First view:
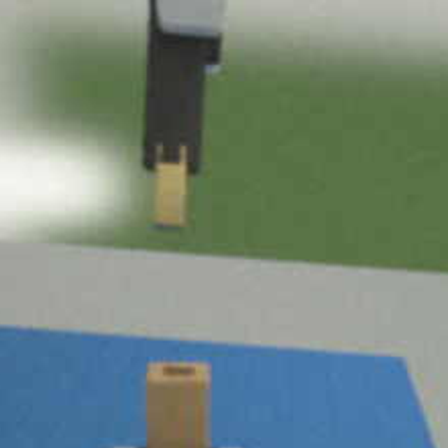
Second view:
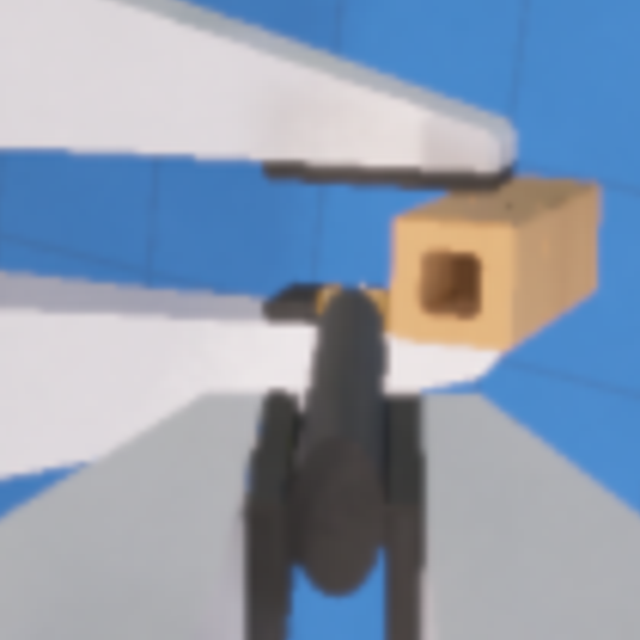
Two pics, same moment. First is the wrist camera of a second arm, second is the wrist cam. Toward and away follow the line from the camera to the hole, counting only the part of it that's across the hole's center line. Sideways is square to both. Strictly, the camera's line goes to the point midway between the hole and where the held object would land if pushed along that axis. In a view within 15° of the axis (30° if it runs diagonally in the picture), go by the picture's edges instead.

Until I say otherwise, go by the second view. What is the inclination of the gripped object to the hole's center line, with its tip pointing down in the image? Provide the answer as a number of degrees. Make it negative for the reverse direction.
-12
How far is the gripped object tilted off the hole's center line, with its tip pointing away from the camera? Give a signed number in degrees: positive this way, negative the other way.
16
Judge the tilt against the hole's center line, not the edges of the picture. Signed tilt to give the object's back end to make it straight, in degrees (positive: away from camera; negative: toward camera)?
+16°
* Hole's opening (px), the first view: [178, 371]
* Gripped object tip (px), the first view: [168, 227]
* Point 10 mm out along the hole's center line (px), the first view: [178, 315]
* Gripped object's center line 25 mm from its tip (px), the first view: [176, 67]
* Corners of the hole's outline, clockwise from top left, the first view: [162, 366], [194, 366], [194, 376], [161, 375]
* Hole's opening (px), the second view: [450, 284]
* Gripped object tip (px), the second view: [353, 319]
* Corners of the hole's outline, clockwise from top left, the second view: [419, 247], [483, 253], [481, 320], [418, 314]
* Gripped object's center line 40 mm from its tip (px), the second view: [339, 494]
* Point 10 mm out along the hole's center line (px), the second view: [411, 305]
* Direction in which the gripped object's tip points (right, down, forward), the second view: [-0.05, -0.33, 0.94]
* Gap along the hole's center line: 24.4 mm
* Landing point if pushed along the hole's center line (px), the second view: [456, 266]
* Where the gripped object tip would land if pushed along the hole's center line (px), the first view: [169, 370]
